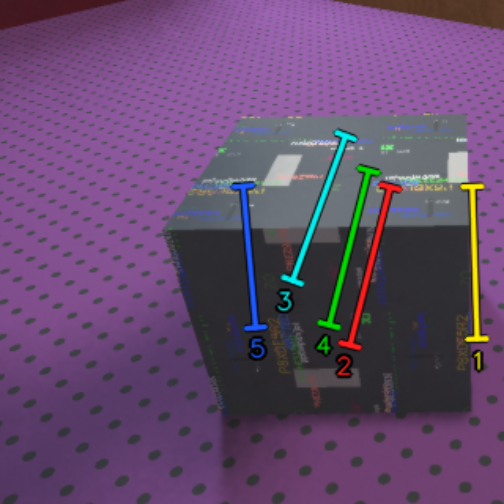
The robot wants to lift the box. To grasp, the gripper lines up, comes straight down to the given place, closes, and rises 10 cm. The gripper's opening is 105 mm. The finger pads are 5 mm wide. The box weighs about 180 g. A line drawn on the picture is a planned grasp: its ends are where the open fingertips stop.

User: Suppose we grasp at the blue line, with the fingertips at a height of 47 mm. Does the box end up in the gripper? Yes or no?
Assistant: No
